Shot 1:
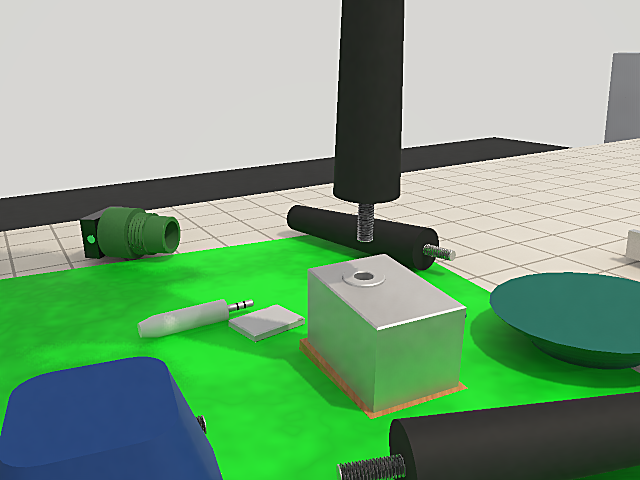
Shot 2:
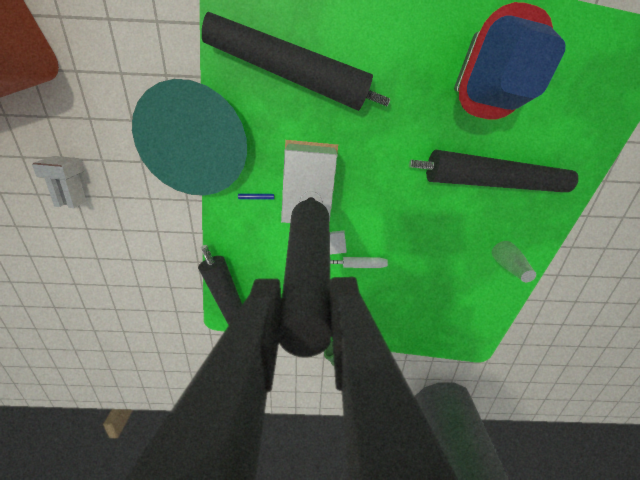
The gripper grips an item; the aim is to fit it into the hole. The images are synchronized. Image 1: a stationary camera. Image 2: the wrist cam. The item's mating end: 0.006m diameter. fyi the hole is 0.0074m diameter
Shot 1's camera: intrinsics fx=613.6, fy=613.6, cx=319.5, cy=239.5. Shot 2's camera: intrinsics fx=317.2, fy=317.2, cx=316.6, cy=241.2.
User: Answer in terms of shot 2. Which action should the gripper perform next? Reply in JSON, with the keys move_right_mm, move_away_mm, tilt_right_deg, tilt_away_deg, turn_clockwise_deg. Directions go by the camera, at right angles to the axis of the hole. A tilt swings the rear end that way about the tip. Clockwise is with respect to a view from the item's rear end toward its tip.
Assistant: {"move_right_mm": 0.0, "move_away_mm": 0.0, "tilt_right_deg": 0, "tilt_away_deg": 0, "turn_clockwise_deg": 0}
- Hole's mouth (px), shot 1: (363, 275)
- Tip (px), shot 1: (364, 239)
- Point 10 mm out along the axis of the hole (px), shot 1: (364, 250)
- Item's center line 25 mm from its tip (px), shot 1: (367, 172)
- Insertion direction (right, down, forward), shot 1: [-0.01, 0.93, 0.36]
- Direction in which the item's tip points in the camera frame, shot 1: [-0.01, 0.93, 0.36]
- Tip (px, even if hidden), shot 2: (310, 209)
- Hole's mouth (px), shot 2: (310, 202)
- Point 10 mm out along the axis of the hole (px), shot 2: (310, 206)
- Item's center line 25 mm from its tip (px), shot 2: (310, 222)
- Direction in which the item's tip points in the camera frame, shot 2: [0.00, -0.41, 0.91]
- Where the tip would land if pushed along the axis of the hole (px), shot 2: (310, 202)
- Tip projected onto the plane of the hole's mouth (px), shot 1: (363, 275)
